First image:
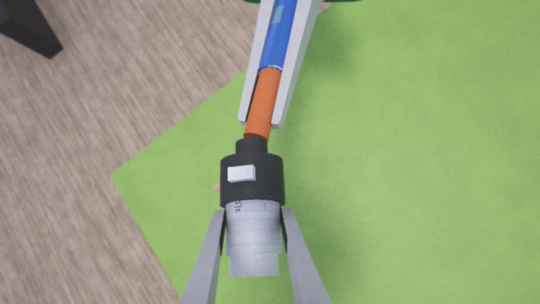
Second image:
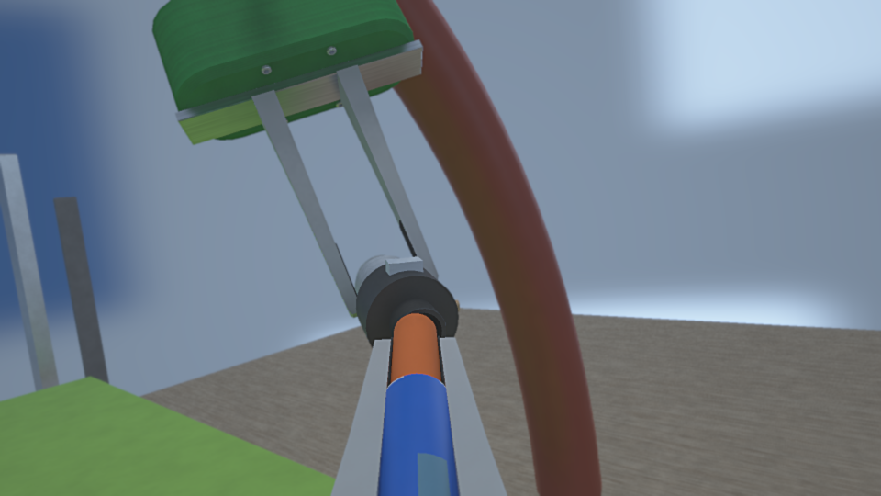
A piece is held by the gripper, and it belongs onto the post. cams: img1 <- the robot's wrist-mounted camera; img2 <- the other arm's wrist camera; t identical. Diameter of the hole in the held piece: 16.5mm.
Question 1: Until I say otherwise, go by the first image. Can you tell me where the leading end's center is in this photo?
(251, 142)

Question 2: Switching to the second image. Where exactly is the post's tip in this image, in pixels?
(415, 333)

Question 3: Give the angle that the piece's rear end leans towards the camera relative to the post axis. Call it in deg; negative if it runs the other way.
-4

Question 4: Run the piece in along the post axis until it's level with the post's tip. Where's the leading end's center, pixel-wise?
(421, 336)

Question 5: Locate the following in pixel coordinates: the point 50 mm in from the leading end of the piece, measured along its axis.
(393, 296)

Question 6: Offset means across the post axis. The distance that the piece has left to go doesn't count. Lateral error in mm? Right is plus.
3 mm

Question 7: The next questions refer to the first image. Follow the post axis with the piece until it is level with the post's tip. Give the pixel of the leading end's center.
(252, 138)

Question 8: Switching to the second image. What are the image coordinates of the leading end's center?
(421, 333)

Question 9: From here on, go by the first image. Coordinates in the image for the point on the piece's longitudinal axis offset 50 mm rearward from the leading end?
(253, 222)

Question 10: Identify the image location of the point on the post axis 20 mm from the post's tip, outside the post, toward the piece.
(248, 167)

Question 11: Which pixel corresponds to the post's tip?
(255, 138)

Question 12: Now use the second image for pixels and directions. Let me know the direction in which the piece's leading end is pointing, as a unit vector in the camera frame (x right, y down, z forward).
[0.29, 0.20, -0.94]

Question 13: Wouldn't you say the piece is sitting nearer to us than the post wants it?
No

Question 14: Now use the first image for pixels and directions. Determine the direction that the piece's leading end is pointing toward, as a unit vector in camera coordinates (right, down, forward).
[-0.04, -0.94, 0.33]

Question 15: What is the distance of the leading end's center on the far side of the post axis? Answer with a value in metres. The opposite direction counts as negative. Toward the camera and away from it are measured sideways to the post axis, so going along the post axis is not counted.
0.002

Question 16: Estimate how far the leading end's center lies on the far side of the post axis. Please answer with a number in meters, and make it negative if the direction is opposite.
0.002
